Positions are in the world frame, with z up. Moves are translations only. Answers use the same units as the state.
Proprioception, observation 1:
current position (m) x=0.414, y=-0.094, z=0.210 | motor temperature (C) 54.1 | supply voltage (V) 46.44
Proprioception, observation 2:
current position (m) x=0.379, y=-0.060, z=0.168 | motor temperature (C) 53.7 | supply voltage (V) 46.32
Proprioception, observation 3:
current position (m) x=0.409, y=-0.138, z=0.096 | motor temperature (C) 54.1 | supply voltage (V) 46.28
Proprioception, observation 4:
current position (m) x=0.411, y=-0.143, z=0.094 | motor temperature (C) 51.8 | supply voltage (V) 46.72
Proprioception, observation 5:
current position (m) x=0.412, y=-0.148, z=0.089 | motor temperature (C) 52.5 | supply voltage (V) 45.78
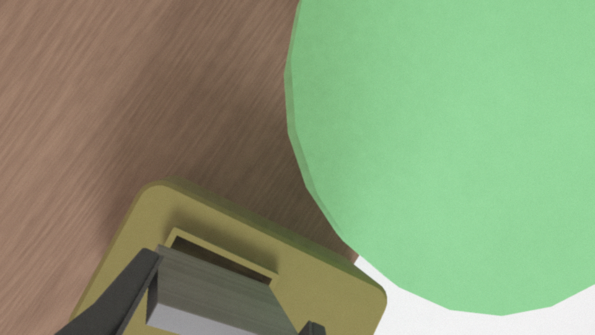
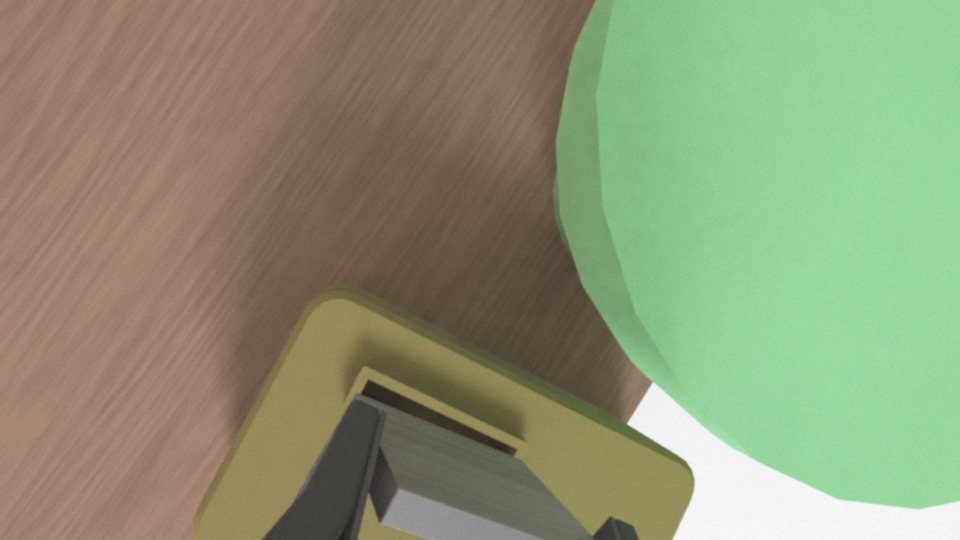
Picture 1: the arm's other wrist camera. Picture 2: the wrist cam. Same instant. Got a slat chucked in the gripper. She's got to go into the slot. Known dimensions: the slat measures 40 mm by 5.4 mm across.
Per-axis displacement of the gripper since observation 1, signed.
x=-0.002, y=-0.054, z=-0.121

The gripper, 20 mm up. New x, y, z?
x=0.412, y=-0.148, z=0.109
